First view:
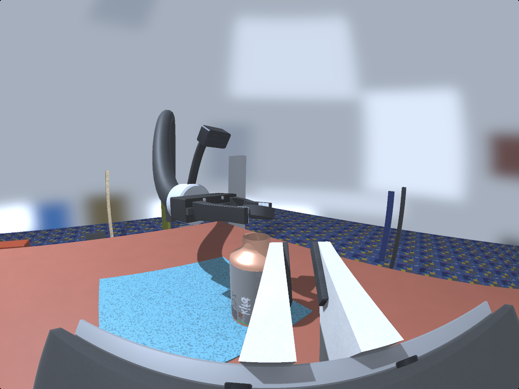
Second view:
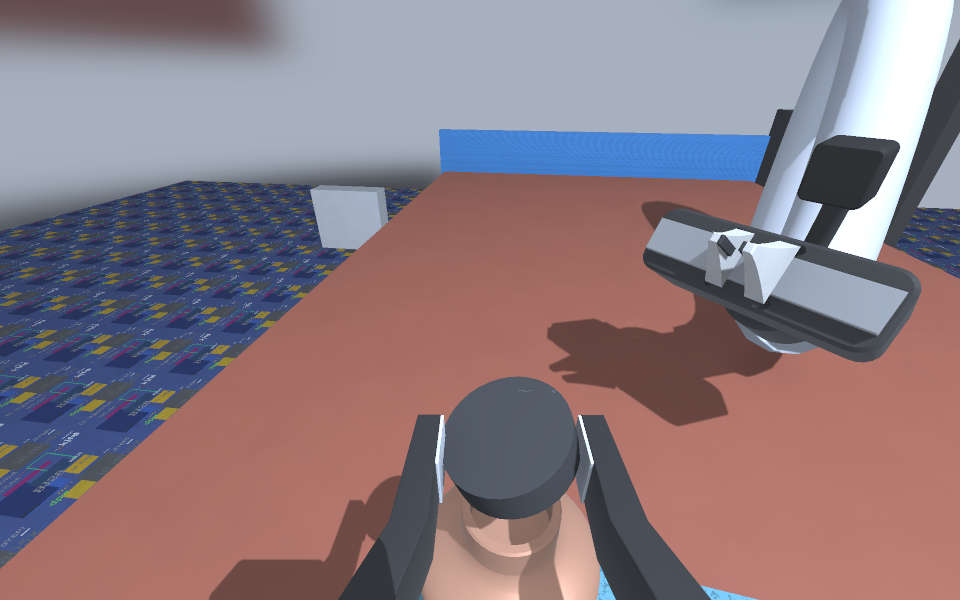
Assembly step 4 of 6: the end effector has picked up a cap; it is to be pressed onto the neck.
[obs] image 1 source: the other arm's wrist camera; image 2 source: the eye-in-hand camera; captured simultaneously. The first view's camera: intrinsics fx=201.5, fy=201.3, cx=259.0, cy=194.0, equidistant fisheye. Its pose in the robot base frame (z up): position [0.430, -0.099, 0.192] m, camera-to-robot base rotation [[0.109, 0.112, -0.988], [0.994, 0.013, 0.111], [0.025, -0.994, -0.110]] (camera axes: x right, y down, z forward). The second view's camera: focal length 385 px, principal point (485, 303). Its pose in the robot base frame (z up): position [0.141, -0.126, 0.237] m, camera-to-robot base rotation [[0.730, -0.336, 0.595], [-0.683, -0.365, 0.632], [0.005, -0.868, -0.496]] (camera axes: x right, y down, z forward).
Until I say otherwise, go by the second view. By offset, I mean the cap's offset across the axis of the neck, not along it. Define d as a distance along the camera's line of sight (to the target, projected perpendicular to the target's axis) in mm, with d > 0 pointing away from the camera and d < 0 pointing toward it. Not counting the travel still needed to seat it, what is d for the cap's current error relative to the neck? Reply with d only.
1
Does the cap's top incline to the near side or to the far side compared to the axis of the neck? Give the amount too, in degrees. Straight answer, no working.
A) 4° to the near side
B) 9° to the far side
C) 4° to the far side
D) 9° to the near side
D
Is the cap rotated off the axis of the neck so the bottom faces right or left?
right
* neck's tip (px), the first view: (256, 236)
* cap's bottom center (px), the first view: (257, 217)
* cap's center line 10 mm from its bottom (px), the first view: (258, 209)
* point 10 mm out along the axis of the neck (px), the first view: (256, 228)
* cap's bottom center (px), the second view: (515, 451)
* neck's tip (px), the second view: (511, 502)
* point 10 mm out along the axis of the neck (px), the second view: (512, 482)
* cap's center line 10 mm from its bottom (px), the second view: (506, 432)
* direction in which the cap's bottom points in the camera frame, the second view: [0.30, 0.77, 0.57]
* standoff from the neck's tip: 23 mm
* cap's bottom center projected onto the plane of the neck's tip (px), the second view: (512, 499)
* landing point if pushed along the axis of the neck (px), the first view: (256, 236)
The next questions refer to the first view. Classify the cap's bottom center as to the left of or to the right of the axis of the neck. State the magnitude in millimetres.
0 mm
